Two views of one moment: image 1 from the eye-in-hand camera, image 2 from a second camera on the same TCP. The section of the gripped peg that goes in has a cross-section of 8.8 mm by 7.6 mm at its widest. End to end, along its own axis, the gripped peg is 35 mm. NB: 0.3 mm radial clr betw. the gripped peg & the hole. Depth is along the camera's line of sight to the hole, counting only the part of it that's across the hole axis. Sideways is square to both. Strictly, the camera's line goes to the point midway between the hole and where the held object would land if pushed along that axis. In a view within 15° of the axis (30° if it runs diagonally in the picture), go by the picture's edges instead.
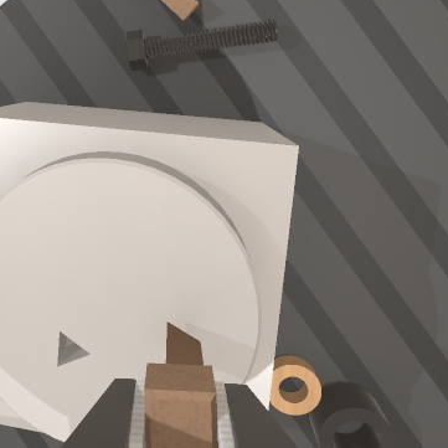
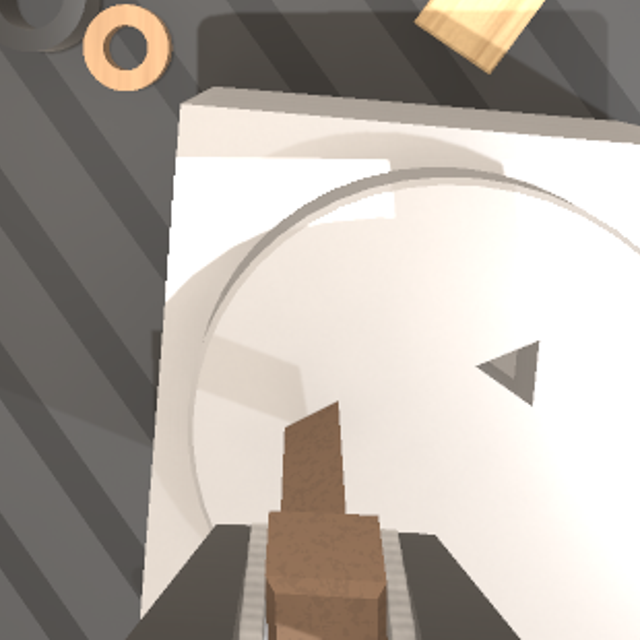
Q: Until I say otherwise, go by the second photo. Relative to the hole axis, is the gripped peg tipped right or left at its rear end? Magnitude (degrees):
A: Left, 4 degrees
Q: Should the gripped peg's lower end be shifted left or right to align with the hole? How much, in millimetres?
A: Right, 28.5 mm
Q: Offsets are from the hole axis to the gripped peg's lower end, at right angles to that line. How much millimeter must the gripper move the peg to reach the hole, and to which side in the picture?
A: 28.5 mm to the right
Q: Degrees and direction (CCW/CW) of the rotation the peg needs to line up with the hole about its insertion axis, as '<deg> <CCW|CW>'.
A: 7 CW
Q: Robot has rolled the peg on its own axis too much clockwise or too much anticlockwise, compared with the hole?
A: anticlockwise
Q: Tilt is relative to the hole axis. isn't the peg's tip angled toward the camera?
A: yes
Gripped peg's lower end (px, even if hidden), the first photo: (178, 339)
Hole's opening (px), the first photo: (69, 350)
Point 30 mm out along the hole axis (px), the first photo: (32, 442)
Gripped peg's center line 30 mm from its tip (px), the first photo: (180, 414)
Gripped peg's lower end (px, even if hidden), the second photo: (320, 426)
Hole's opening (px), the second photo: (515, 371)
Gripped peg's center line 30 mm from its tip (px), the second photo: (325, 600)
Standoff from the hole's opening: 3.9 mm
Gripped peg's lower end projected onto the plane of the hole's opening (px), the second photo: (319, 413)
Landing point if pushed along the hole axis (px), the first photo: (178, 330)
